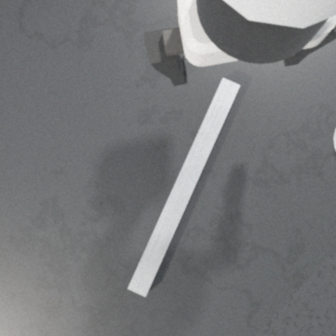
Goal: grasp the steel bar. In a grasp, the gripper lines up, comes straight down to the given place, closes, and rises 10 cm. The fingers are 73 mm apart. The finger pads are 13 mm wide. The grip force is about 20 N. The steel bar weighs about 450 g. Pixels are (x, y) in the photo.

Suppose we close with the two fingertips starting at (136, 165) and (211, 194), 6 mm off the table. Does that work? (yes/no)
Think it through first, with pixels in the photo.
Way in: clear.
The fingers overlap it by 10 mm from their tips.
Width at the pads: 16 mm
Once gripped, the pads press on it head-on.
Weight: about 450 g
Center of mass: (185, 185), 1 mm horizontally from the middle of where it's gripped
The pads can hold that.
Answer: yes
